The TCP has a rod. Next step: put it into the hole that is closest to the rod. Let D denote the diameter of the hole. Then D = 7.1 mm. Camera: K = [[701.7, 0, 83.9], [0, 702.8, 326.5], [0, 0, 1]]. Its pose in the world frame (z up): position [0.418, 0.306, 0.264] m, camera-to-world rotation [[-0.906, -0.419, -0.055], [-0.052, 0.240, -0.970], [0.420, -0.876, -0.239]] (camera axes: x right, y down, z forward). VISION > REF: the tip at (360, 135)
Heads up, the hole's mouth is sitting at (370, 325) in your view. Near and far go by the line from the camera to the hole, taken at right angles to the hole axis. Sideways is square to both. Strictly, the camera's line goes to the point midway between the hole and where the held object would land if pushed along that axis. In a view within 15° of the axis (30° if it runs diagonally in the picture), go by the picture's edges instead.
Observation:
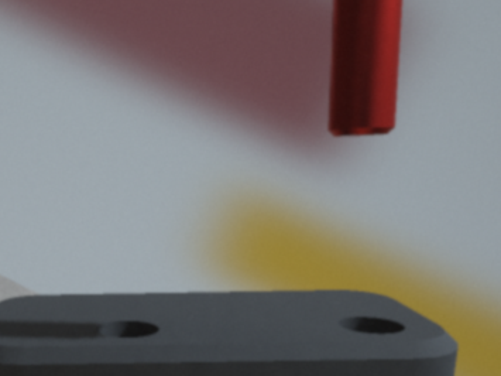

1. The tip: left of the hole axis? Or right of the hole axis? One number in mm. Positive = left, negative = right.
2.7
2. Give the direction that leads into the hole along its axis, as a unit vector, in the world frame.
[-0.44, -0.04, -0.90]
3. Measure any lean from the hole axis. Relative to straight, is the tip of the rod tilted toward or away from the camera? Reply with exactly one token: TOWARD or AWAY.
TOWARD
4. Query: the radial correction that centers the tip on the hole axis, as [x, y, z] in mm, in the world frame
[-3.7, -3.8, 1.9]
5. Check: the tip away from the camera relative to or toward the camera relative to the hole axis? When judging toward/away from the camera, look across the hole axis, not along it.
Toward
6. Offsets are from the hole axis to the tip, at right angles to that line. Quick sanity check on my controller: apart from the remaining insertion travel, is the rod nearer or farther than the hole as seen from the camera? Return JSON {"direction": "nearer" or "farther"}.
{"direction": "nearer"}
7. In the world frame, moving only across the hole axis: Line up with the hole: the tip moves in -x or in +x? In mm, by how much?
-x, 3.7 mm
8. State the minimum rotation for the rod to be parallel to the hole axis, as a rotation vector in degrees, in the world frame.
[-3, -1, 1]
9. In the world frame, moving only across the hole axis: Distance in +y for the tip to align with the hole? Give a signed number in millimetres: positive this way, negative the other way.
-3.8
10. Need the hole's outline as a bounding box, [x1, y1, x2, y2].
[337, 316, 405, 333]
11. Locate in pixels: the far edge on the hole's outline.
(371, 317)
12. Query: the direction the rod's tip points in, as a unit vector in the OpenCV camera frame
[0.04, 0.97, 0.22]
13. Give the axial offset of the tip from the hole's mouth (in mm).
20.6 mm
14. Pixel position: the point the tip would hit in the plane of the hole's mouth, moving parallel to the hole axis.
(343, 335)
